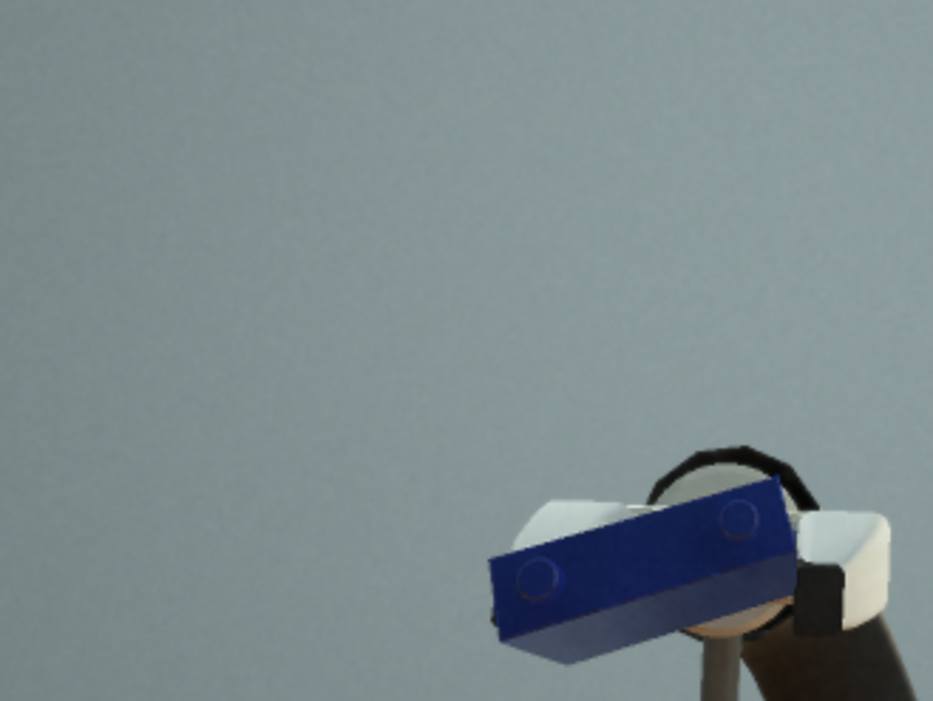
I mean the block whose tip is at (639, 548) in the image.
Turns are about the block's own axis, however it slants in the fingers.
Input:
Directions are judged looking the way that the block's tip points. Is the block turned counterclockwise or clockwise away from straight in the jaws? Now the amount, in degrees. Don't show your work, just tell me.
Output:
clockwise, 18°

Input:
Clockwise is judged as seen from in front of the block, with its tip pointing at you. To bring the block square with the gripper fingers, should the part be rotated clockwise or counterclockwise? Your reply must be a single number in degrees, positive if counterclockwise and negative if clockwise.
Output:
-18

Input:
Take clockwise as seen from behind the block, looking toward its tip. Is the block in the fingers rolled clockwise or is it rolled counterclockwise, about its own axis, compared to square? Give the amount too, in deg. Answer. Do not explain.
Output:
clockwise, 18°

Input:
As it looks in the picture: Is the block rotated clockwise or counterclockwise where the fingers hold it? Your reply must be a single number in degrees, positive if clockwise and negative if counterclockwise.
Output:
-18
